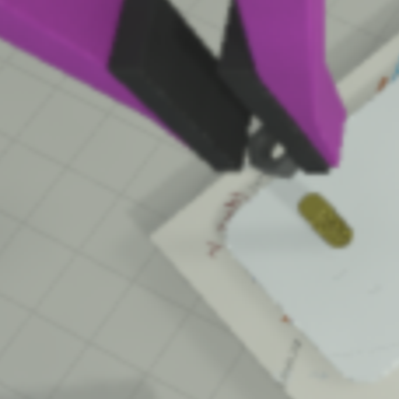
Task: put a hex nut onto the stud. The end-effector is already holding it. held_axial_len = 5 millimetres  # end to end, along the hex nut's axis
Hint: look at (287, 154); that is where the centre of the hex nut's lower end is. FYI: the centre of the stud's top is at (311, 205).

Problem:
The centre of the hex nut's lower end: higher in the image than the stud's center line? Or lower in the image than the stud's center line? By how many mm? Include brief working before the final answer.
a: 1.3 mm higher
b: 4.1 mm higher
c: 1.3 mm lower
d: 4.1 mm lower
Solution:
Leading end at (287, 154), stud at (311, 205)
Gap along the axis ≈ 17.0 mm
Pushed straight on, it lands at (315, 186)
Its miss has a component of 19.3 px up in the image
Scale that way ≈ 4.75 px/mm
Offset = 19.3 / 4.75 = 4.1 mm
Answer: b

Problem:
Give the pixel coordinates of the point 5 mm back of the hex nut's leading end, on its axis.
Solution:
(272, 143)

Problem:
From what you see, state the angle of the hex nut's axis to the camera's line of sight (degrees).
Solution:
41°

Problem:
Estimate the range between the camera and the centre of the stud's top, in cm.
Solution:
21.6 cm
